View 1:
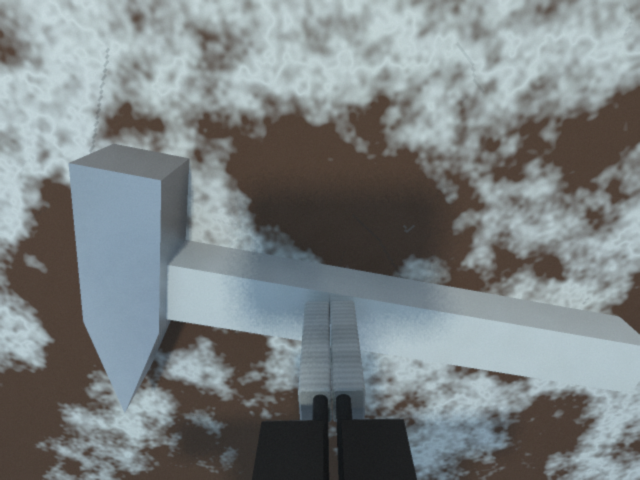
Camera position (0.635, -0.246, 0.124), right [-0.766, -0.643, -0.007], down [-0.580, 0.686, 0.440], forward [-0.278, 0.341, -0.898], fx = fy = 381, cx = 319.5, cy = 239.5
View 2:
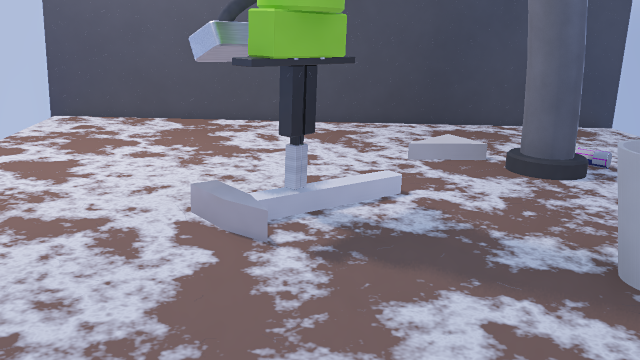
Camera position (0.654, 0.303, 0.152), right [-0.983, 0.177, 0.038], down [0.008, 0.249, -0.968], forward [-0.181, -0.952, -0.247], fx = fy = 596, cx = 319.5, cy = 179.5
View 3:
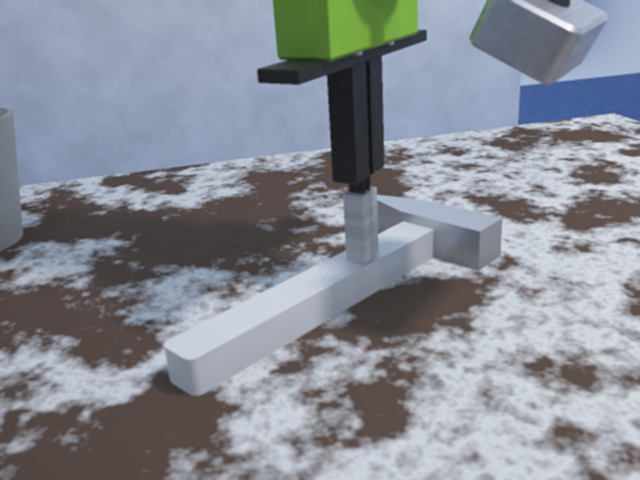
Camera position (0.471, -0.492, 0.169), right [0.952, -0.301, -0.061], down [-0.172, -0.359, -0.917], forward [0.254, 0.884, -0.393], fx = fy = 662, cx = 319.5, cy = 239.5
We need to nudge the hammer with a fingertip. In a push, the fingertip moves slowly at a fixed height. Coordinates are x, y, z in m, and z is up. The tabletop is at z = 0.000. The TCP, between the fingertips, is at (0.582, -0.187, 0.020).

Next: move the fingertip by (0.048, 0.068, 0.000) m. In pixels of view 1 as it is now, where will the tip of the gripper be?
(108, 361)

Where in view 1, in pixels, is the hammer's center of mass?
(169, 274)

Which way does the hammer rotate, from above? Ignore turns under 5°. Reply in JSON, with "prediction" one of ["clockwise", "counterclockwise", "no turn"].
{"prediction": "clockwise"}
